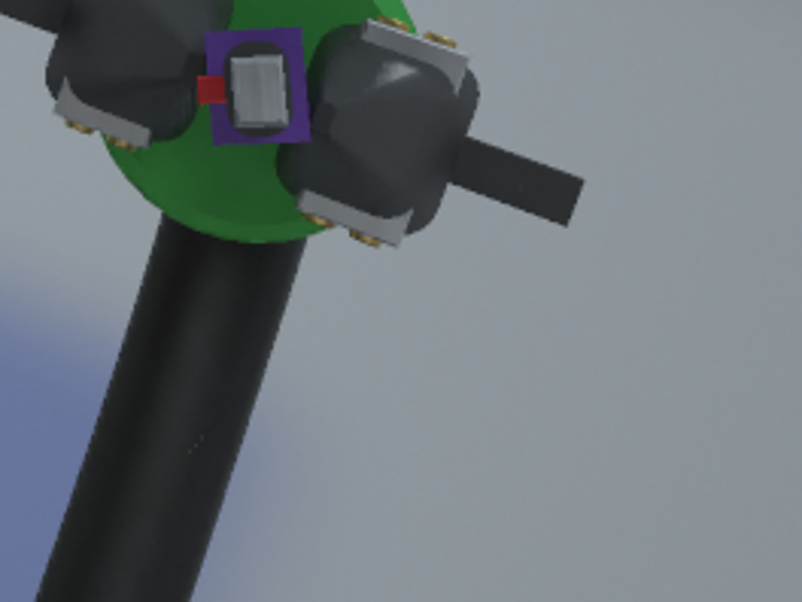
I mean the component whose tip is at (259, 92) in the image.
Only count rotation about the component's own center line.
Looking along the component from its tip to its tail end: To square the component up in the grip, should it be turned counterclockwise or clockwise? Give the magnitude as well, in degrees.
Clockwise, 24°
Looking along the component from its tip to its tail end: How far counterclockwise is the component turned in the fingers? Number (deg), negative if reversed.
24
